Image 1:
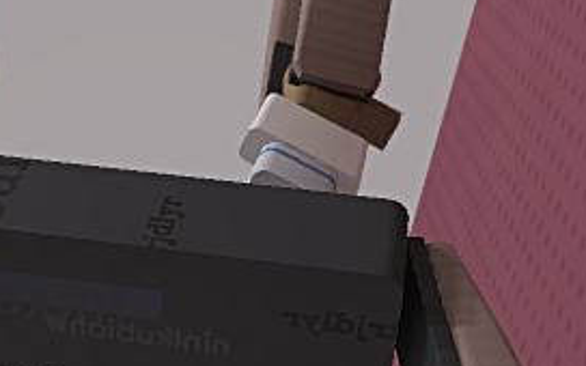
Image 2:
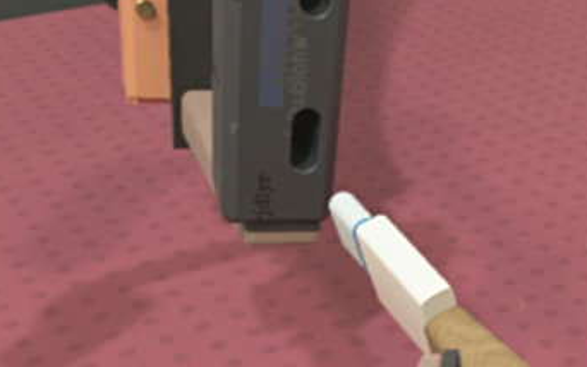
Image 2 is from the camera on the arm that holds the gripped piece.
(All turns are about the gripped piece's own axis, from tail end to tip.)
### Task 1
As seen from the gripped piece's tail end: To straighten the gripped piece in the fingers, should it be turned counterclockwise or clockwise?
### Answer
Clockwise
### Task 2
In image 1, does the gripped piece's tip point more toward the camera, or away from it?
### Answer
Toward
